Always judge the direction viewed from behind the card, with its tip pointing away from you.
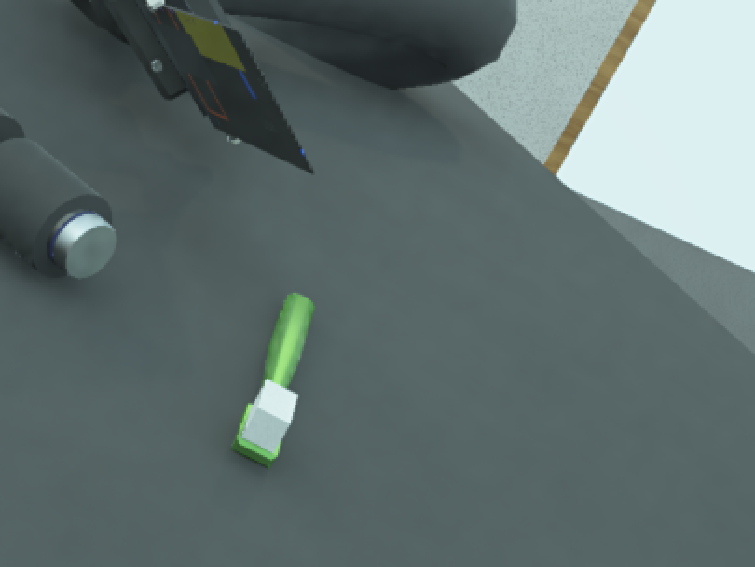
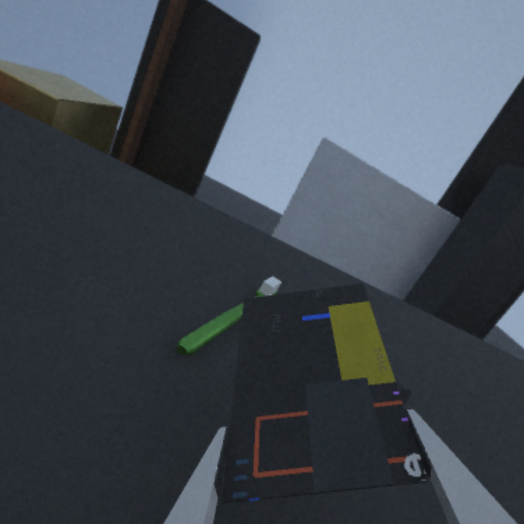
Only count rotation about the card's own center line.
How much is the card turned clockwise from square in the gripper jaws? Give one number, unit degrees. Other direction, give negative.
-2

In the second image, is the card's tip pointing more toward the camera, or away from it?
Away
